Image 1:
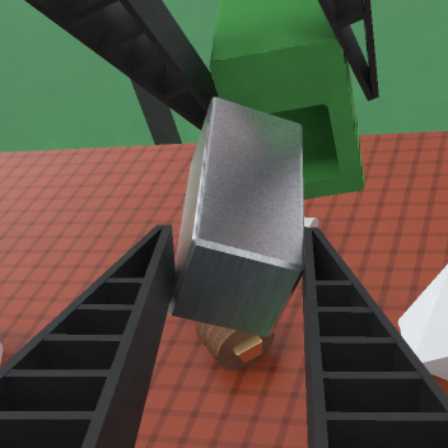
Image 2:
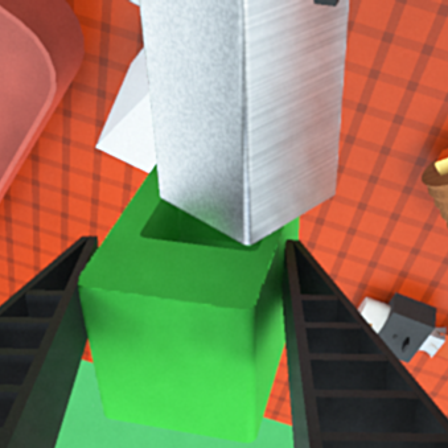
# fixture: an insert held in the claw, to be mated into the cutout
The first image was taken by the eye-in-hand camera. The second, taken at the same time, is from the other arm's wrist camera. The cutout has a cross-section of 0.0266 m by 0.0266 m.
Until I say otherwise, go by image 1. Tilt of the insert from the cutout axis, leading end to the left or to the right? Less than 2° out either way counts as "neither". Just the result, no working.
neither
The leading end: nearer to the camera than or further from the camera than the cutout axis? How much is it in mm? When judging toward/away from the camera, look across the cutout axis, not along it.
nearer, 8.3 mm
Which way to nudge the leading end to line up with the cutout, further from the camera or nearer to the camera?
further
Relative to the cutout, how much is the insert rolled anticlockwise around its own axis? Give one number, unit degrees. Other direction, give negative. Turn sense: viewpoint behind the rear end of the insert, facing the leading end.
-31.3
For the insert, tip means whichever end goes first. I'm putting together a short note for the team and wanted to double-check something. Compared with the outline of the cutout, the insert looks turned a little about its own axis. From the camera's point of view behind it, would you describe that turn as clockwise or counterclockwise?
Clockwise
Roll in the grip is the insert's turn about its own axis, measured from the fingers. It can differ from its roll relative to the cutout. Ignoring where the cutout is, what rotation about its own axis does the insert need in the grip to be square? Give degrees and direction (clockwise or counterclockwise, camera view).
18.7° counterclockwise
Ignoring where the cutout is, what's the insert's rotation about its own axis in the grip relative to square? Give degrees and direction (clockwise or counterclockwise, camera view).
18.7° clockwise
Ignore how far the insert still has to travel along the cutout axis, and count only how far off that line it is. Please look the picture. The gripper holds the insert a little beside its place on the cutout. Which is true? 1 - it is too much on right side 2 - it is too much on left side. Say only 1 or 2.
2
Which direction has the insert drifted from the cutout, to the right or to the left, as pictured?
It has drifted to the left.
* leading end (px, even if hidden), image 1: (244, 146)
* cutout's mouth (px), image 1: (291, 149)
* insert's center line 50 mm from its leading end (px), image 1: (235, 270)
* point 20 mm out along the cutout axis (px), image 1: (291, 190)
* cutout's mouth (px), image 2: (213, 211)
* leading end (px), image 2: (247, 198)
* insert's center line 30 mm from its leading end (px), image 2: (245, 50)
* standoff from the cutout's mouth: 11.7 mm
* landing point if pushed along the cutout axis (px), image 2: (248, 246)
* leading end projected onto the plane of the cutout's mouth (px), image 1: (246, 122)
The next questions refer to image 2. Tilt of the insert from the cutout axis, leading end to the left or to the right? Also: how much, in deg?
right, 0.1°
